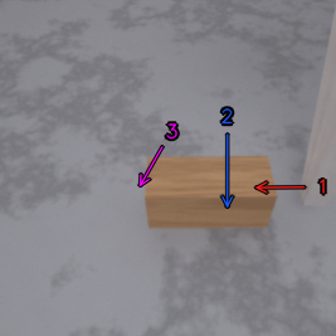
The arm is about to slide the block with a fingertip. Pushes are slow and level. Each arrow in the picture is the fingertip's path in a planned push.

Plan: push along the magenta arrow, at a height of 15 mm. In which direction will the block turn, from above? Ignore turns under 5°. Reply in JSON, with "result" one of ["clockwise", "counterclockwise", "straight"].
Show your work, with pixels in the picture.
The push goes from (162, 146) to (140, 185).
In the picture, it goes mostly down.
The center of mass is at (207, 192). Projected to the push's height, it's at (208, 188).
The push's line passes left of the center of mass.
Pushing down, left of the center of mass, turns it counterclockwise.
Answer: {"result": "counterclockwise"}
